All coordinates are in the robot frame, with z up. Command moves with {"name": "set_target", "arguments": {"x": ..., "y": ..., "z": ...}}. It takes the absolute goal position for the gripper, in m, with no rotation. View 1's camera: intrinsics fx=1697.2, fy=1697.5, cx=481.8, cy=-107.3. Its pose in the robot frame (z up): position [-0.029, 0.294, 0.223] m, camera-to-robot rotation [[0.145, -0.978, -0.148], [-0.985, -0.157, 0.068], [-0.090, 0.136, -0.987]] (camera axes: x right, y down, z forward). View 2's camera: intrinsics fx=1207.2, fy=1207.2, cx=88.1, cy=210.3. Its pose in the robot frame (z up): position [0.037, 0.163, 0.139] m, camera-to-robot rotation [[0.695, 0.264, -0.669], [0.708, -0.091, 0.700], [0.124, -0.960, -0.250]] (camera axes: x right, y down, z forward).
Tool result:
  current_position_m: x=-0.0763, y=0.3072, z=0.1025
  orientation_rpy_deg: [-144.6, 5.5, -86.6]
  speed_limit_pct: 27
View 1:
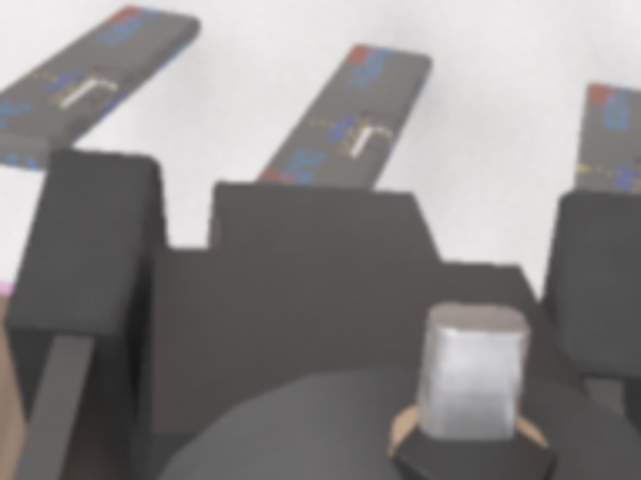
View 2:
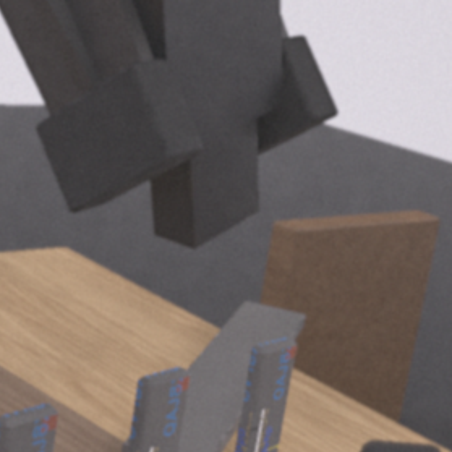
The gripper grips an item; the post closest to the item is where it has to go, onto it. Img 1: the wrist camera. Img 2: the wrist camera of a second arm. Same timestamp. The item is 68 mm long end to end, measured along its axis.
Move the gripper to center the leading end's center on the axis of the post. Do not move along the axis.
{"name": "set_target", "arguments": {"x": -0.0846, "y": 0.3126, "z": 0.1025}}
